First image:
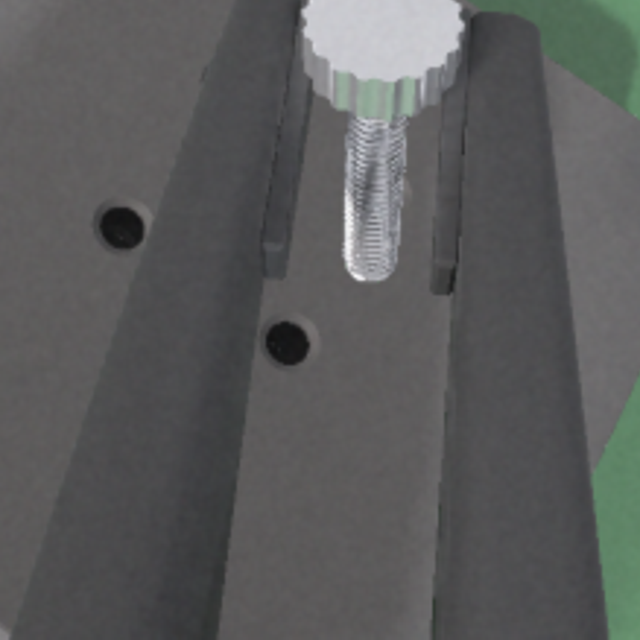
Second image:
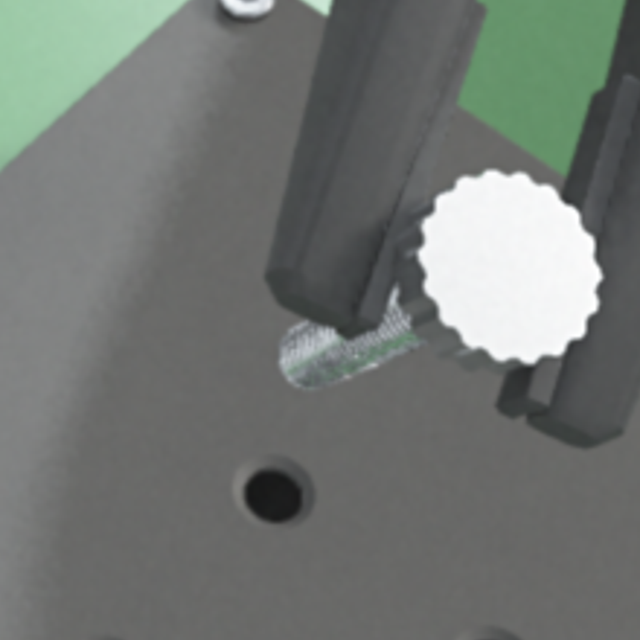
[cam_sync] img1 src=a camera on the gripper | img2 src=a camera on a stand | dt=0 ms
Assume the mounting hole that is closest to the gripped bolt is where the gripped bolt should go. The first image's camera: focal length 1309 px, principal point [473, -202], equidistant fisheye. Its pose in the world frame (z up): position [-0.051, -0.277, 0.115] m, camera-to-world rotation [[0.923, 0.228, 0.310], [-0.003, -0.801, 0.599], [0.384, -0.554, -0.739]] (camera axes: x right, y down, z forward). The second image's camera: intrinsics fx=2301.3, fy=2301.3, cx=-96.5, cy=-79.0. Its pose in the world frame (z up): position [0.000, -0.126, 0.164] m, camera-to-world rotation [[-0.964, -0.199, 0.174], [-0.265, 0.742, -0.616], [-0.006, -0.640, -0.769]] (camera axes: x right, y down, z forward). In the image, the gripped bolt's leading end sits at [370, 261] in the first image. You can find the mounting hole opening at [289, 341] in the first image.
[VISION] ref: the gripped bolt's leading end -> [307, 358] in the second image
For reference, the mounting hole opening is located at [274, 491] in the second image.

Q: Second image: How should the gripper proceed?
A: Swing the gripped bolt's back end 18° left and 14° farther from the camera, pivoting on its tip. Move the gripped bolt 2.9 mm farther from the camera. Then guide it straight in.
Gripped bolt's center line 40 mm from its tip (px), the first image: [382, 28]
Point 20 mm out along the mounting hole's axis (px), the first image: [333, 309]
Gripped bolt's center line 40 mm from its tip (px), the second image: [503, 268]
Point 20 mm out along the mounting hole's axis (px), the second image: [298, 397]
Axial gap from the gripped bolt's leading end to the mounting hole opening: 32.5 mm
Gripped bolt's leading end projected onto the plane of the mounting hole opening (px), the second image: [266, 516]
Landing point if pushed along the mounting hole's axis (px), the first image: [293, 321]
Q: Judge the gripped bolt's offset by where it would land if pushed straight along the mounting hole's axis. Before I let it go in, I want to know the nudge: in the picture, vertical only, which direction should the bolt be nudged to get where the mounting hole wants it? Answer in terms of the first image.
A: Down
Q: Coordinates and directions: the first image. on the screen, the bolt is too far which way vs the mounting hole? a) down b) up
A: b
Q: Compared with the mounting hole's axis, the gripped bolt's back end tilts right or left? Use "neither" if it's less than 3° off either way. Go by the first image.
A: Left
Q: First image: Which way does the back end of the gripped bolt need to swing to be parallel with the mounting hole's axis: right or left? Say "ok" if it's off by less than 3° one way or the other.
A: Right
